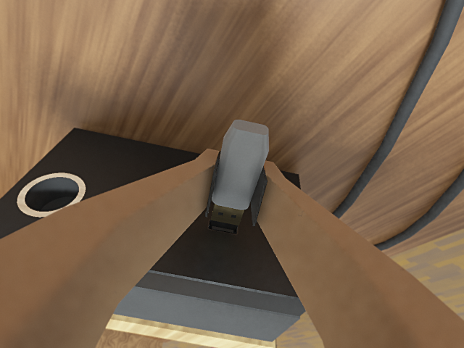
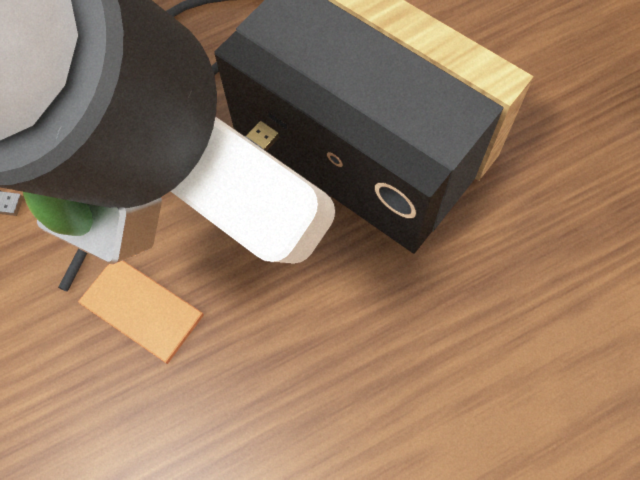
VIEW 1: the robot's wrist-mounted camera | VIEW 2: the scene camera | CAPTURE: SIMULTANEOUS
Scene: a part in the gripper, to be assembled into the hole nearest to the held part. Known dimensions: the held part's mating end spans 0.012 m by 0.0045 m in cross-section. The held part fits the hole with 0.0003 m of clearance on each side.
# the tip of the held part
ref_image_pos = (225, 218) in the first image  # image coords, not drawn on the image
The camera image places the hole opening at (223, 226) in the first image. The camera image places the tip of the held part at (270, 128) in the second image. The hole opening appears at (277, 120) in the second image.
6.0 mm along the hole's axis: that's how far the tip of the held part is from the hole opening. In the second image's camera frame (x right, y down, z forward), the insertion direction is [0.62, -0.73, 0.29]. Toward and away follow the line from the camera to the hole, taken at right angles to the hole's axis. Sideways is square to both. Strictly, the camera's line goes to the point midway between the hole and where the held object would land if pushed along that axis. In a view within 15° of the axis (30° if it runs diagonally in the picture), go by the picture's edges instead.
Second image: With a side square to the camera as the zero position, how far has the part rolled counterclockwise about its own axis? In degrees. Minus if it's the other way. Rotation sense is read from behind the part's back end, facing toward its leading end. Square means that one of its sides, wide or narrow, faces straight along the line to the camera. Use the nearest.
25

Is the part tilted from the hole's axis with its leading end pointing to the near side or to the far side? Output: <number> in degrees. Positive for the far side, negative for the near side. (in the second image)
0
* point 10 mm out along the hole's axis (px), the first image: (226, 213)
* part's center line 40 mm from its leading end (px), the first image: (246, 143)
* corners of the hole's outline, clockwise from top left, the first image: (210, 219), (237, 224), (236, 234), (208, 228)
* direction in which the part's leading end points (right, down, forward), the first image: [-0.18, 0.70, 0.69]
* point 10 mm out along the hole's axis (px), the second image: (265, 134)
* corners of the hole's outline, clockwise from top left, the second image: (267, 111), (286, 124), (287, 130), (268, 117)
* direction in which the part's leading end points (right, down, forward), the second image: [0.62, -0.73, 0.29]
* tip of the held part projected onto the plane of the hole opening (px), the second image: (277, 120)
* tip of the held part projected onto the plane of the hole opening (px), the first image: (223, 226)
